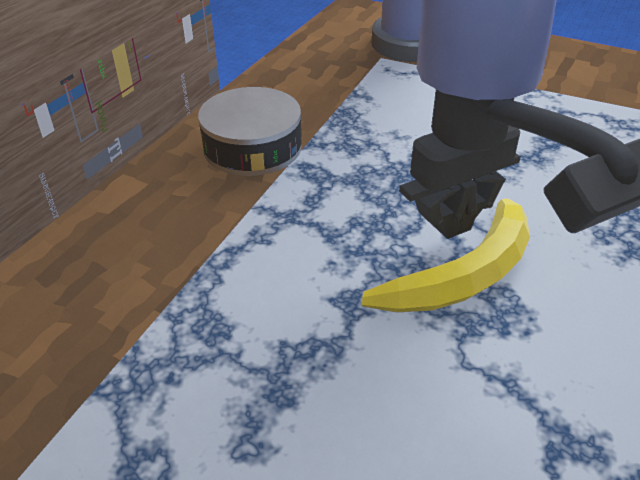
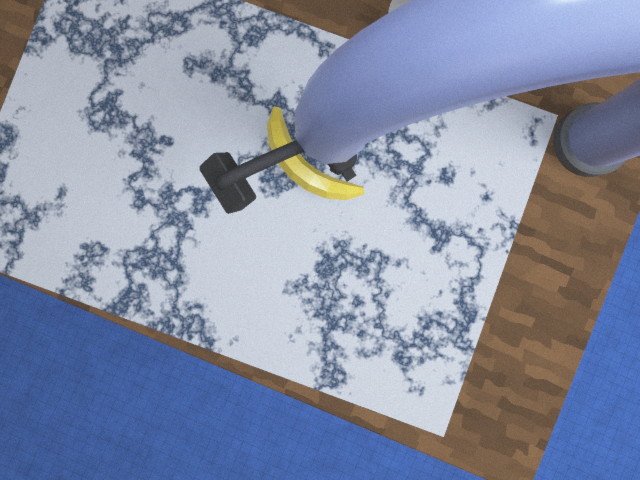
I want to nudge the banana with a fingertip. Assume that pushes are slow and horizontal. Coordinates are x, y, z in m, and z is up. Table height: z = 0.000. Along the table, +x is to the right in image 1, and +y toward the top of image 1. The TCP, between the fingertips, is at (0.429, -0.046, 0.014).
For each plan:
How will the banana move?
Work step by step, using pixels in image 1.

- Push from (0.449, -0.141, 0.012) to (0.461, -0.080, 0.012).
Center of mass: (473, 261)
Path: (508, 330) to (506, 261)
Looking along the push, its line passes 0.022 m right of the center of mass.
Pushing on the right turns it counterclockwise.
Answer: It slides, and turns counterclockwise by about 10° (seen from above).
